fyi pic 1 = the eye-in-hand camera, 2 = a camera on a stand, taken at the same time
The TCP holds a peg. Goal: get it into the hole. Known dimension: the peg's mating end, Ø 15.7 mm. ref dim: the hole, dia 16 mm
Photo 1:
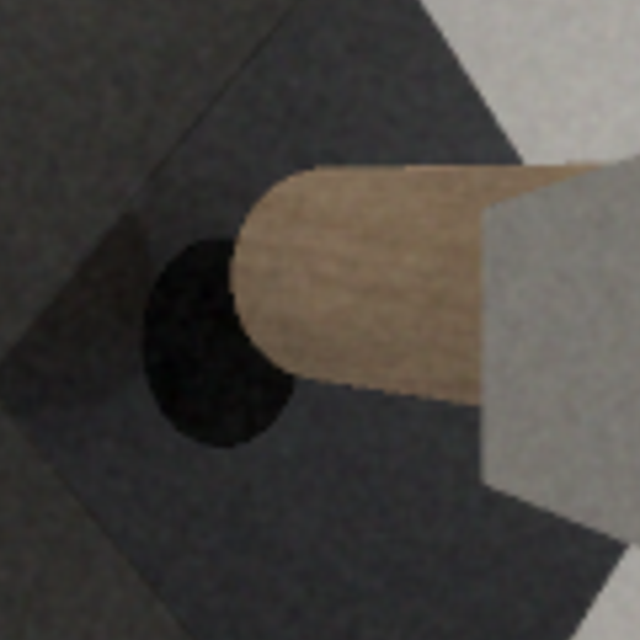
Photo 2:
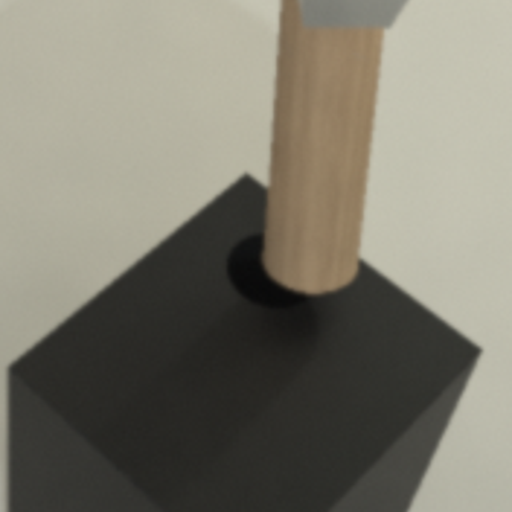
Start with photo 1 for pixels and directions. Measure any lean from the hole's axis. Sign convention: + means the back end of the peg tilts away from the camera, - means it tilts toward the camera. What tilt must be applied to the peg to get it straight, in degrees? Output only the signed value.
+15
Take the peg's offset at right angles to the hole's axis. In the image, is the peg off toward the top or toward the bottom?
Top
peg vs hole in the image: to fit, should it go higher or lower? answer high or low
low
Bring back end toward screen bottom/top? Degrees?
Toward screen top, 3°
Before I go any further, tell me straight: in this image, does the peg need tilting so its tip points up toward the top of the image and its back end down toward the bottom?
No
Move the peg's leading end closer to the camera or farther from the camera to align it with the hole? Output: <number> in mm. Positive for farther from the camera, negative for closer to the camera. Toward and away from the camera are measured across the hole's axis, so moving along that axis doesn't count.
-4.2
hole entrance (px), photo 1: (224, 342)
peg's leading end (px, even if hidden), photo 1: (315, 273)
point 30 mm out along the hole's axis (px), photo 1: (519, 343)
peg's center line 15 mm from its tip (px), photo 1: (414, 280)
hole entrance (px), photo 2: (272, 270)
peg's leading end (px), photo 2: (309, 271)
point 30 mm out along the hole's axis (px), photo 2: (298, 159)
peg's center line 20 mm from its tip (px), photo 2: (318, 174)
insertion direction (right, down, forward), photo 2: [-0.05, 0.68, 0.73]
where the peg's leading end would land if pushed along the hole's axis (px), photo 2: (304, 290)
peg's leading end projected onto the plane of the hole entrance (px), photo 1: (265, 274)
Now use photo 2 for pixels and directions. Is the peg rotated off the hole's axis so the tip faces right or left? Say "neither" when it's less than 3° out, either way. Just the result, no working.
right
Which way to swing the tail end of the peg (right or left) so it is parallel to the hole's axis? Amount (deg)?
8° right
